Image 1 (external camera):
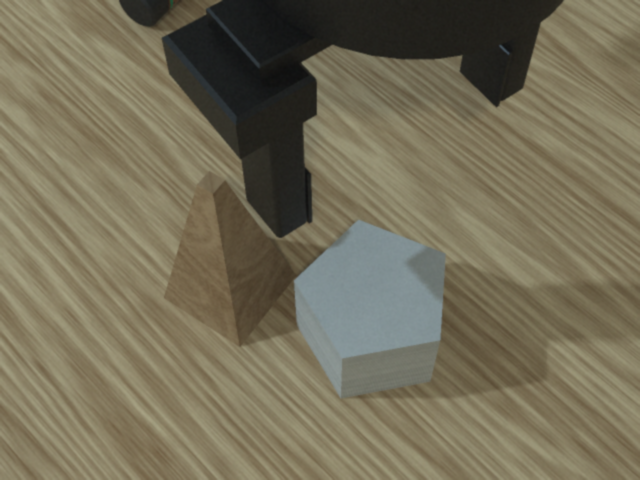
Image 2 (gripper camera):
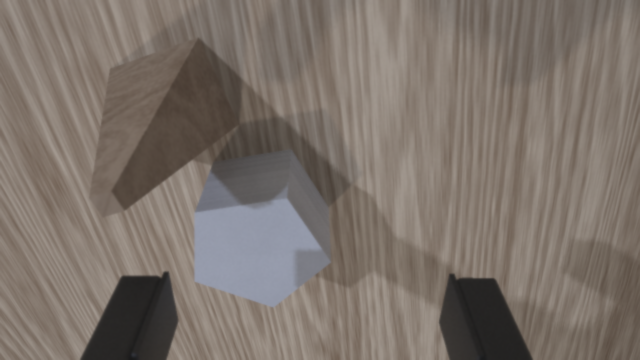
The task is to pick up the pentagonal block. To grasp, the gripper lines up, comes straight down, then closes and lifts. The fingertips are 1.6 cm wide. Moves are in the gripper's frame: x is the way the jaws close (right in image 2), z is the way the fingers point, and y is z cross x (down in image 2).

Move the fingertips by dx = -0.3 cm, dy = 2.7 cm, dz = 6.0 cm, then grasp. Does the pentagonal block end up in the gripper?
No.

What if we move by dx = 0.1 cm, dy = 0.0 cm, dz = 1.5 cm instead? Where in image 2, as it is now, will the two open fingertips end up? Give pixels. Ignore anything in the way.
[192, 253] and [433, 255]

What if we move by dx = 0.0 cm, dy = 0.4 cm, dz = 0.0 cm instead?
[176, 308] and [440, 310]

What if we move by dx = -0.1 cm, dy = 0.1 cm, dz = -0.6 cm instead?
[165, 319] and [446, 320]

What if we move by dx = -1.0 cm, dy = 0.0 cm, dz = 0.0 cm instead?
[133, 296] and [403, 297]
